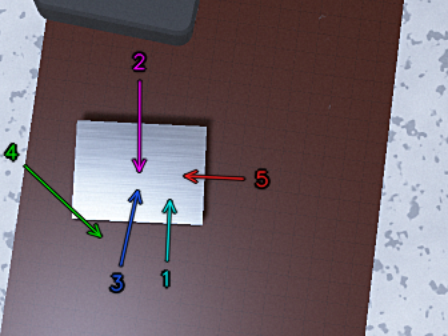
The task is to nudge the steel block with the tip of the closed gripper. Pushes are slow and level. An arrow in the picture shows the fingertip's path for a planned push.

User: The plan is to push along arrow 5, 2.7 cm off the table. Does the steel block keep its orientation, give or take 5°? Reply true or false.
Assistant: true

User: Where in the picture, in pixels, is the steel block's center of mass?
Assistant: (139, 174)

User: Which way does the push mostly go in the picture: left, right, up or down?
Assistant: left

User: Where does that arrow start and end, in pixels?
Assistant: From (243, 178) to (185, 176)
